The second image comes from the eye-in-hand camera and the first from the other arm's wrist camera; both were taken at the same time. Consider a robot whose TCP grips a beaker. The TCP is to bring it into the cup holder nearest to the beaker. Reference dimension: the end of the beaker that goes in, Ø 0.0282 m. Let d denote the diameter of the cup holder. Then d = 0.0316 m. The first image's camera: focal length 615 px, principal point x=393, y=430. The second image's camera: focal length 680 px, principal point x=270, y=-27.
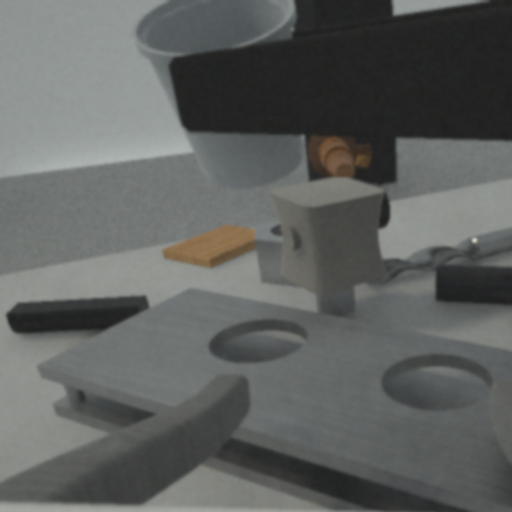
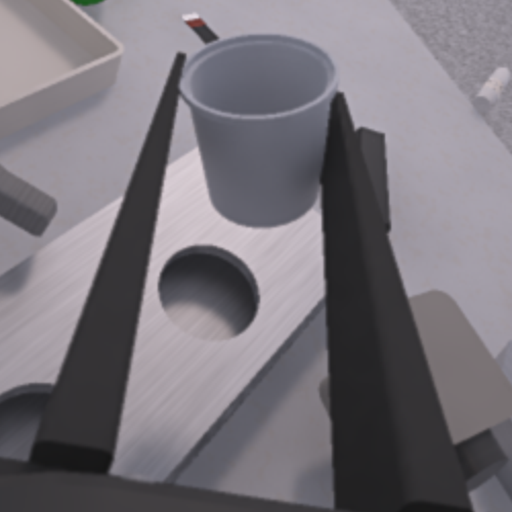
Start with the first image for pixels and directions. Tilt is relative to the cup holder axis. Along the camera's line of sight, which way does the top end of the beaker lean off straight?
Toward the camera
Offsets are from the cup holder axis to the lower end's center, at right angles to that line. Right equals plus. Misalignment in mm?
7 mm
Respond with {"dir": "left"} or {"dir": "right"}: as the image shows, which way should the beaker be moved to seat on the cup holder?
{"dir": "left"}
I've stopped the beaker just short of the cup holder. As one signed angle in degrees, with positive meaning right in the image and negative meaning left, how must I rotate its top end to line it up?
7°
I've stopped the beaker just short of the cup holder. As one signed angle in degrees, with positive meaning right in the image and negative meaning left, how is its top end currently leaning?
-7°
